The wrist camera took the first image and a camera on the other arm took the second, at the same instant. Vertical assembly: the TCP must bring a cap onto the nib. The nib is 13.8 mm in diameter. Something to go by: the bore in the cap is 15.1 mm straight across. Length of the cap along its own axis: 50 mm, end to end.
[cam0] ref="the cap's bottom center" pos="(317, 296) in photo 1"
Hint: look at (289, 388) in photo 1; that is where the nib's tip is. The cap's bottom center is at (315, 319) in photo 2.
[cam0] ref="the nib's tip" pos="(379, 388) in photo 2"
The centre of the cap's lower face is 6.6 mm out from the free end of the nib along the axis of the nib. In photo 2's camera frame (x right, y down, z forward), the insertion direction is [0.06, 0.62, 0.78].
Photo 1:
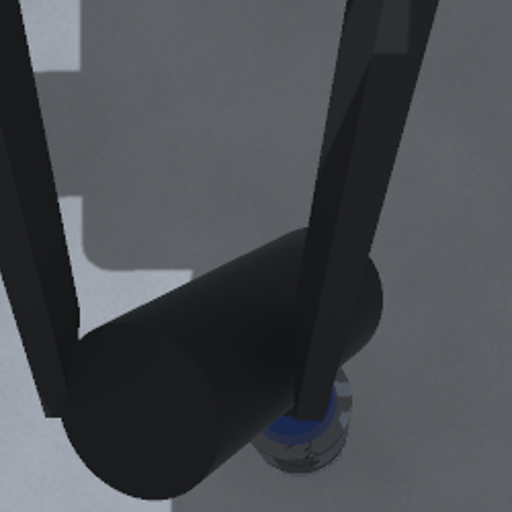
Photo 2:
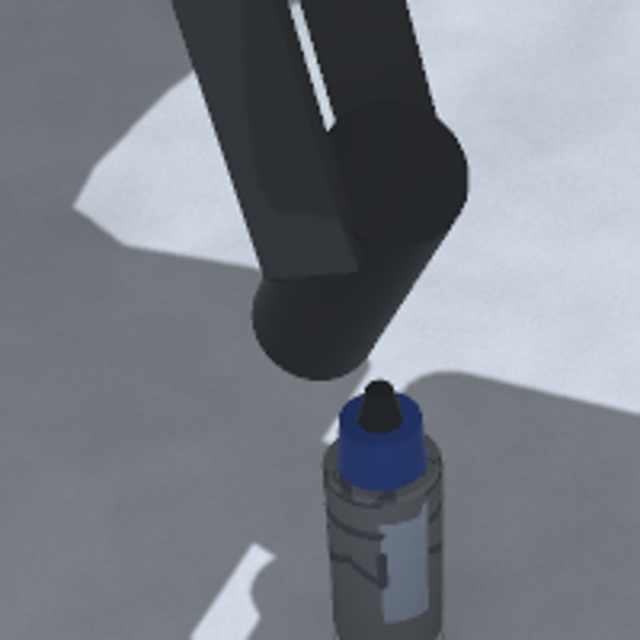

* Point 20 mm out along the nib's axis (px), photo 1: (283, 365)
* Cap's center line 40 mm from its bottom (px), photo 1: (180, 385)
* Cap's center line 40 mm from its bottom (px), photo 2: (376, 205)
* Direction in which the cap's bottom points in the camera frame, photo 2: [-0.19, 0.14, 0.97]
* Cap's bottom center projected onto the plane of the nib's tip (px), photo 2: (317, 354)
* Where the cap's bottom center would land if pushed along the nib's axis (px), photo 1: (317, 307)

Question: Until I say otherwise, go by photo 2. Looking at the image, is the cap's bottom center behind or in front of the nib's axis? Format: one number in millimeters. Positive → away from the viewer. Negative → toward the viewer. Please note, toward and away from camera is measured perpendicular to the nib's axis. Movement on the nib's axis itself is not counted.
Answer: 8.6

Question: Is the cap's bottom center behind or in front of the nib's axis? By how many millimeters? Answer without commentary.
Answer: Behind, 8.6 mm

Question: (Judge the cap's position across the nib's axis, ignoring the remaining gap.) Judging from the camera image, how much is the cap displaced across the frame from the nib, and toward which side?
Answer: 8.8 mm toward the left

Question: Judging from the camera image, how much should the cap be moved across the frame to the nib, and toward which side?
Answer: 8.8 mm toward the right

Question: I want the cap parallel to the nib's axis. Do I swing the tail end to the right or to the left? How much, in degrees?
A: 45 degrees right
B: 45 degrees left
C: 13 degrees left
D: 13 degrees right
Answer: C

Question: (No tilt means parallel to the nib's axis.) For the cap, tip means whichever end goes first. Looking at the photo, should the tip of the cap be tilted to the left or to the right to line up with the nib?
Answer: To the right.

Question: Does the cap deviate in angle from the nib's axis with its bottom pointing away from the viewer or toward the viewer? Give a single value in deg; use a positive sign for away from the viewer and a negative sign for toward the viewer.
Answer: 31

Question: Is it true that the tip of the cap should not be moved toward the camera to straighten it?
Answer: No

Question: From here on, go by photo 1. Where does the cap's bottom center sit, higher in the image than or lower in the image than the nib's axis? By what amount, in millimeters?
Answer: Higher, 11.6 mm
